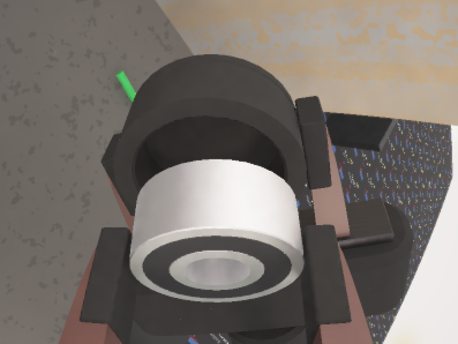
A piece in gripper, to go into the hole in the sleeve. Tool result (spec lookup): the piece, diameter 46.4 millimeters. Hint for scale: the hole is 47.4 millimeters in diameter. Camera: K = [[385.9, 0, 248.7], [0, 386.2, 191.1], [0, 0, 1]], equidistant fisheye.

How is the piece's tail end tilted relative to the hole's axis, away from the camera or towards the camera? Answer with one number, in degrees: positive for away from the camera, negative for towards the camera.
6
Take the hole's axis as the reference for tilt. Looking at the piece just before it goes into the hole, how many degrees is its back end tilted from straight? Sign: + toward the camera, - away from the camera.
-6°
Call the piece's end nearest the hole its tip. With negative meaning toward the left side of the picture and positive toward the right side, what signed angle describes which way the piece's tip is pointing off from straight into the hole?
-3°
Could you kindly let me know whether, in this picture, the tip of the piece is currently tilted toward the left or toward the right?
The tip is tilted toward the left.
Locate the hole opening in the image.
(209, 179)
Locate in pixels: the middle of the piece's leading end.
(216, 212)
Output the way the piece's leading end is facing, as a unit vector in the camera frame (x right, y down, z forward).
[-0.05, -0.80, 0.59]
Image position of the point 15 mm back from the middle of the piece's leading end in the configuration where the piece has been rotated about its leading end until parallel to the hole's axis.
(214, 255)
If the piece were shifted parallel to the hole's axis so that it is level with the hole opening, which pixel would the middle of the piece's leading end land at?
(218, 179)
